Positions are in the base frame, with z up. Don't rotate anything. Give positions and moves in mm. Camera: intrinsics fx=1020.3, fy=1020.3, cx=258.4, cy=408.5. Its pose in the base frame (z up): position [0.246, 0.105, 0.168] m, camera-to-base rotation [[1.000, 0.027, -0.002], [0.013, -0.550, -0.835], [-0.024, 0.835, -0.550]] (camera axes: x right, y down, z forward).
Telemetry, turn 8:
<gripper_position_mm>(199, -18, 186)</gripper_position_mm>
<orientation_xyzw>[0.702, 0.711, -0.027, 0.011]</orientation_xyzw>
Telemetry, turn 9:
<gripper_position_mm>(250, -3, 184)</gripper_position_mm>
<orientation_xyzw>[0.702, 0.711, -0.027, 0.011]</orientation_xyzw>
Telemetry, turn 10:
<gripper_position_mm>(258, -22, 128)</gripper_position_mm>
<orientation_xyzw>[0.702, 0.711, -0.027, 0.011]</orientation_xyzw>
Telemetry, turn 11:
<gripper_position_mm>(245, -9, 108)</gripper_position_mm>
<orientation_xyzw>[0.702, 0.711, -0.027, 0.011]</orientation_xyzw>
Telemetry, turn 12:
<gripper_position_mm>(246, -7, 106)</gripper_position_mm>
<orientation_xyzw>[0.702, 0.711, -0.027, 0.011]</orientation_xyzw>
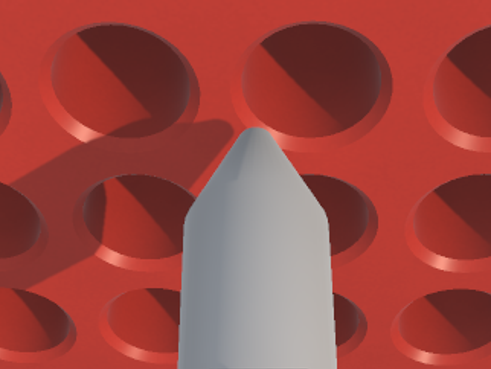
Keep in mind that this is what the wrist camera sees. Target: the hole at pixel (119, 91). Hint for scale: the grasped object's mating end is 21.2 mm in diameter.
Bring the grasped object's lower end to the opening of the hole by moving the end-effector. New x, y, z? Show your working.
Now at (246, -7, 106)
Move by (-22, 3, -7)
x: 246 - 22 = 224
y: -7 + 3 = -4
z: 106 - 7 = 99
Answer: (224, -4, 99)
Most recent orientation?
[0.702, 0.711, -0.027, 0.011]
